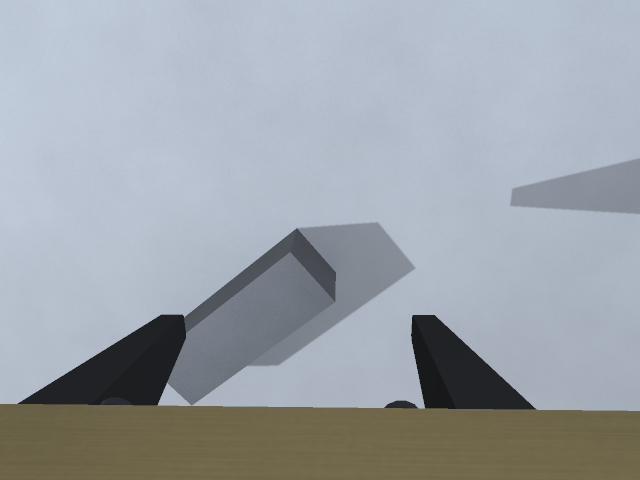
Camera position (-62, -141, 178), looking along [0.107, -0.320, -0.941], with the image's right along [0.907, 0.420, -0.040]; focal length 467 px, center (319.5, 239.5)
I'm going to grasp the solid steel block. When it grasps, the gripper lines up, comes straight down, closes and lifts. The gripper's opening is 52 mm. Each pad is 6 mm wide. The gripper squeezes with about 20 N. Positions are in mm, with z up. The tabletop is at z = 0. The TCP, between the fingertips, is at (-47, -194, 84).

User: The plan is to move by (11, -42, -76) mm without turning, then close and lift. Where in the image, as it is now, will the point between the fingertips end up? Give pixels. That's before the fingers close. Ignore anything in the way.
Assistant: (295, 322)

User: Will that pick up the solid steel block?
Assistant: No

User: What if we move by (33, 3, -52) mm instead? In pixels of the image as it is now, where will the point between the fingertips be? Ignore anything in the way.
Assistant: (401, 279)
